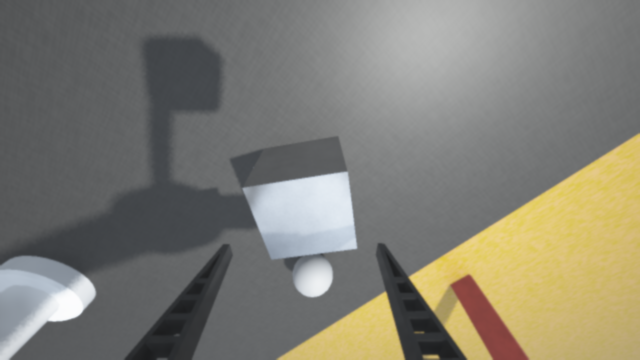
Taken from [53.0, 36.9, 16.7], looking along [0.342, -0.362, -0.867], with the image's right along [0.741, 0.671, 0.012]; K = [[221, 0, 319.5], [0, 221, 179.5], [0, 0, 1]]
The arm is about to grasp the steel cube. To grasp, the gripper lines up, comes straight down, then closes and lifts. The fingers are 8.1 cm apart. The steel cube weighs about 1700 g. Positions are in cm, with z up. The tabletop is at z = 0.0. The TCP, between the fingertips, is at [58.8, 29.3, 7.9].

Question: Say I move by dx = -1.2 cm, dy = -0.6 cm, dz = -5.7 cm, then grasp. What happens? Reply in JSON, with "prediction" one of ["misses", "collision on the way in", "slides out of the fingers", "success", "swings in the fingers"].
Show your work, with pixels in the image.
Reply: Open fingertips: [238, 189] and [343, 188]
Their height above the table: 2.3 cm
Way in: a finger hits the steel cube at [349, 226].
Answer: {"prediction": "collision on the way in"}

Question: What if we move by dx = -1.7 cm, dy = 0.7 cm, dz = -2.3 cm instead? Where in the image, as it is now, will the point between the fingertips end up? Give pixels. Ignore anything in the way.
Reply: [292, 201]

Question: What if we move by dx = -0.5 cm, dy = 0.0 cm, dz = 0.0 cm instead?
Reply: [297, 245]

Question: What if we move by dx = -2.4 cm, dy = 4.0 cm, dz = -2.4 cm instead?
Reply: [319, 155]

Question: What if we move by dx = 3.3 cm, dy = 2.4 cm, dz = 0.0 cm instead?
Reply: [376, 254]
